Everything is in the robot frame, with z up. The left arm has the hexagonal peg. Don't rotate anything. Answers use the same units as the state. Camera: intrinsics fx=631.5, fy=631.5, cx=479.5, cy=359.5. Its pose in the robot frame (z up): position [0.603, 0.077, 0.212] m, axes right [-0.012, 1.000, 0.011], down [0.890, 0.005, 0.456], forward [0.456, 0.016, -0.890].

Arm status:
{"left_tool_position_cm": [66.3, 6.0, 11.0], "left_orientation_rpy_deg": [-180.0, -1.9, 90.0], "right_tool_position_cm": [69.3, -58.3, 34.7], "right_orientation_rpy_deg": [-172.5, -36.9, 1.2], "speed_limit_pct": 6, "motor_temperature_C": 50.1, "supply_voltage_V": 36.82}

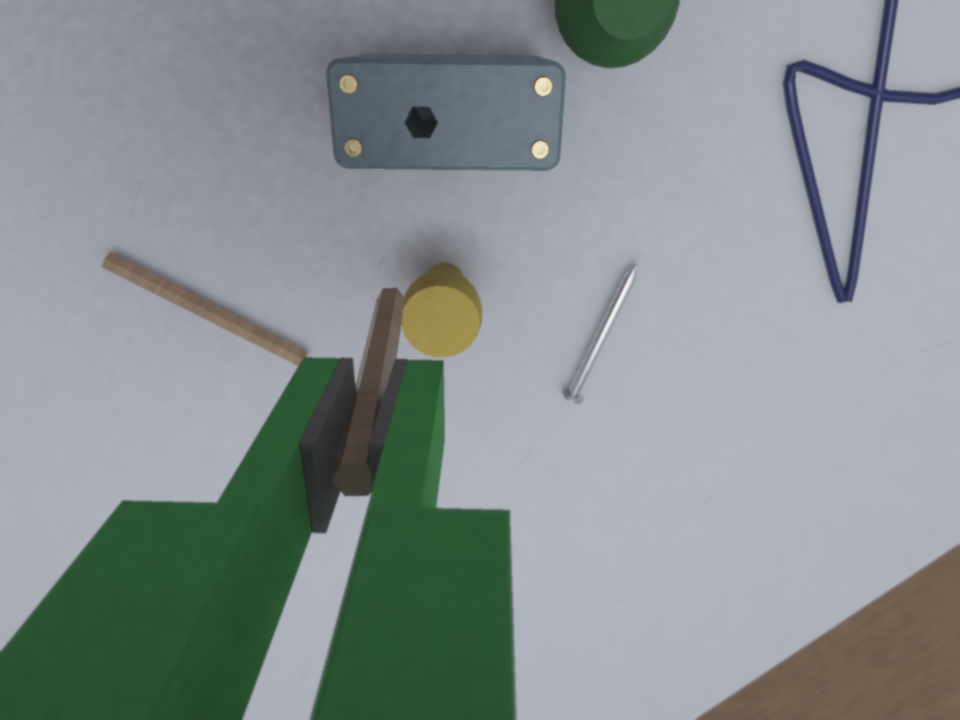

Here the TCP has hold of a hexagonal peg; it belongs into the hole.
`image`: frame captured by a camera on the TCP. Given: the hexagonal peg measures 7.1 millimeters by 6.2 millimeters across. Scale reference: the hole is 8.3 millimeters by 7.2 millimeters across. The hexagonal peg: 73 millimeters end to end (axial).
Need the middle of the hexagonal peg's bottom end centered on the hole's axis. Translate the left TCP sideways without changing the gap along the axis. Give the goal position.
[62.2, 6.8, 11.0]
